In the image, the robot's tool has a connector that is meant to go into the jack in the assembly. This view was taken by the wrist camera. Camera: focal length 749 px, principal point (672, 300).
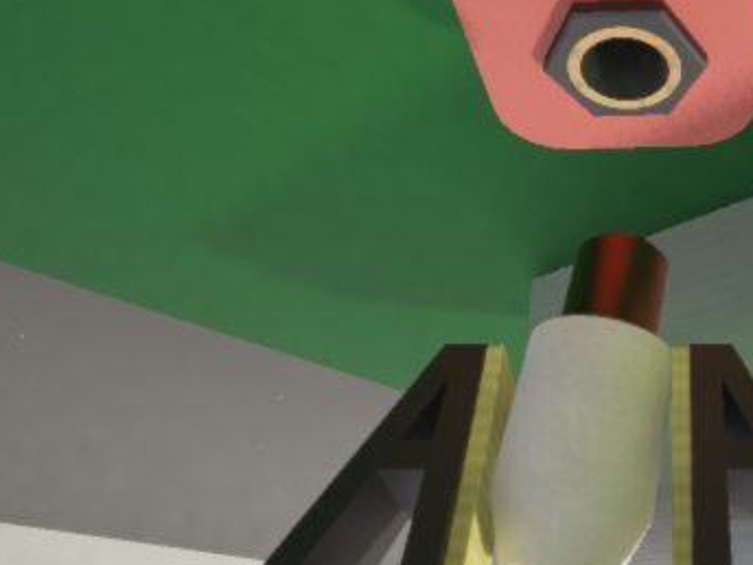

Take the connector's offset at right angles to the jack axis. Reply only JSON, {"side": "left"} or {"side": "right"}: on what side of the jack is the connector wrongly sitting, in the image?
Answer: {"side": "right"}
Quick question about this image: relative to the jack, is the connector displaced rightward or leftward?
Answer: It's displaced rightward.
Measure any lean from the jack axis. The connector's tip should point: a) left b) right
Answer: a
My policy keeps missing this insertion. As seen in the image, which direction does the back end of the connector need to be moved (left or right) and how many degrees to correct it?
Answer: Right, 9 degrees
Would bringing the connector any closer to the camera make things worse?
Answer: No
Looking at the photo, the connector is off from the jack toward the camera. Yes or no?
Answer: No
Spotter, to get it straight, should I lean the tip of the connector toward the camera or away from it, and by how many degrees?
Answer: Toward the camera, 4°
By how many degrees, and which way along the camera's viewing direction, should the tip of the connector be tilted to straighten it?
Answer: 4° toward the camera
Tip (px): (626, 251)
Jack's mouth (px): (624, 70)
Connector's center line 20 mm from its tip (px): (593, 402)
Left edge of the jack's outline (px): (579, 67)
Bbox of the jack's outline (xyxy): [579, 36, 669, 100]
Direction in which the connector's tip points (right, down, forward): [0.14, -0.85, 0.51]
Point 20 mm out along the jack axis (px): (619, 200)
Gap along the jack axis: 24 mm
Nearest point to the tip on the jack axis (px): (618, 228)
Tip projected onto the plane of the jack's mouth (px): (631, 97)
